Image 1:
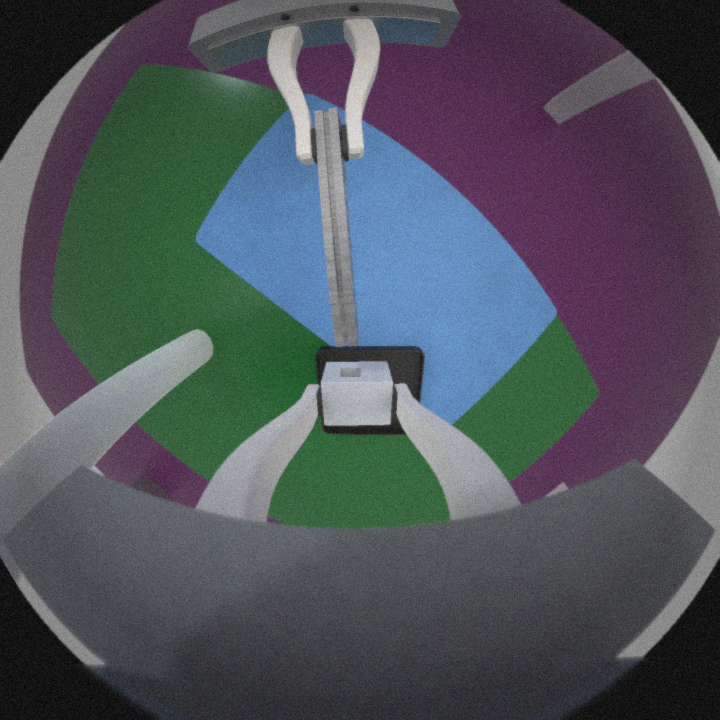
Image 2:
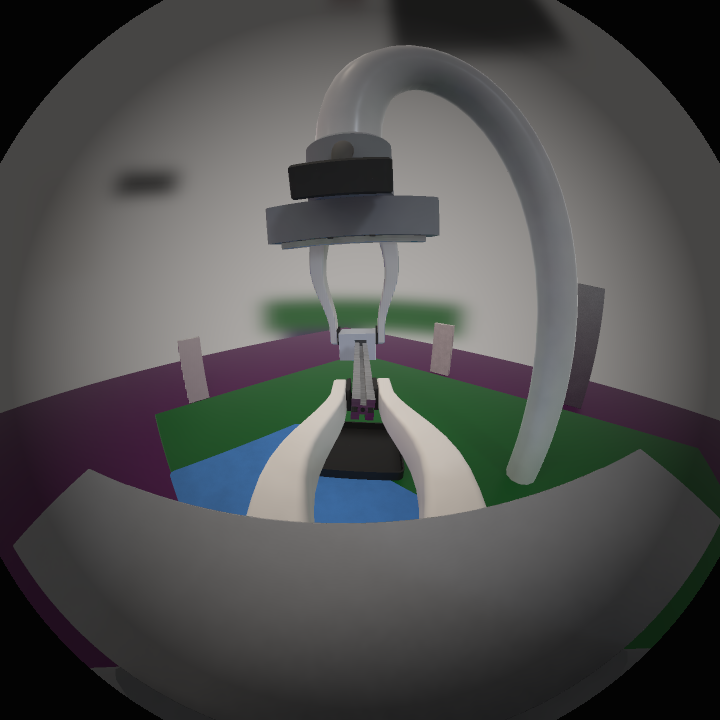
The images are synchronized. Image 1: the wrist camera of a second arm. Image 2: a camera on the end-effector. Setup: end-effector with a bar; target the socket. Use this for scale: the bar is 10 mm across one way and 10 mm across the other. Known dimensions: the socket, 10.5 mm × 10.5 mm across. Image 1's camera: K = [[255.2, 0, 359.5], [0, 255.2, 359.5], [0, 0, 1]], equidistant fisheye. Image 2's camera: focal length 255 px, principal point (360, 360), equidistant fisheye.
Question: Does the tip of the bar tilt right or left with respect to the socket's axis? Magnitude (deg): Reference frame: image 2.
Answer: left, 4°
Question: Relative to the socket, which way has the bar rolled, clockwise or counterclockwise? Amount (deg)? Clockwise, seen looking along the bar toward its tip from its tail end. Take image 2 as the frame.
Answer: clockwise, 6°
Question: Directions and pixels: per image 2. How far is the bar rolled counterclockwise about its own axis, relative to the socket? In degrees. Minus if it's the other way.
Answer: -6
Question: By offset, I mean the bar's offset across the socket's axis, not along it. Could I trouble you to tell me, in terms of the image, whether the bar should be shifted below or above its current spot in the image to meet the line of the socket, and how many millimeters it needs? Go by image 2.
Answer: Below, 1.5 mm
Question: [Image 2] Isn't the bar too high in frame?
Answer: Yes
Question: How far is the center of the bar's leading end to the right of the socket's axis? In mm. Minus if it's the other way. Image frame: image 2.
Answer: 0.8
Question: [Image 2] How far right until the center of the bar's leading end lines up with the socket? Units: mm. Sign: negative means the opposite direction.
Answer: -0.8
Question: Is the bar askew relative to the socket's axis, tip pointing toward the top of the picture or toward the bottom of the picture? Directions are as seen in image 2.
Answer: down
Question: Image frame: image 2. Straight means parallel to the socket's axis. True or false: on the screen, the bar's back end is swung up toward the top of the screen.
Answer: True
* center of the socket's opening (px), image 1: (350, 372)
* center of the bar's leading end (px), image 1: (347, 342)
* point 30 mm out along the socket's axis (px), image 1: (349, 312)
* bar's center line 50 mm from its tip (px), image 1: (337, 233)
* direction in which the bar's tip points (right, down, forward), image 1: [0.08, 0.91, 0.40]
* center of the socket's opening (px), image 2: (360, 345)
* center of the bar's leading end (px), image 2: (360, 348)
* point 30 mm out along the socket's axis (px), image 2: (358, 355)
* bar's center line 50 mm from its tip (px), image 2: (361, 366)
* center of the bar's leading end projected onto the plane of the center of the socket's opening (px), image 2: (361, 344)
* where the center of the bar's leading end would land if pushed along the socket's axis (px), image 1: (348, 373)
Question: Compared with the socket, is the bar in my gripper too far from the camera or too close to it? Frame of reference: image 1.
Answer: It's too close to the camera.
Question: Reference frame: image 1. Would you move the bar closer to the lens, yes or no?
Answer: No
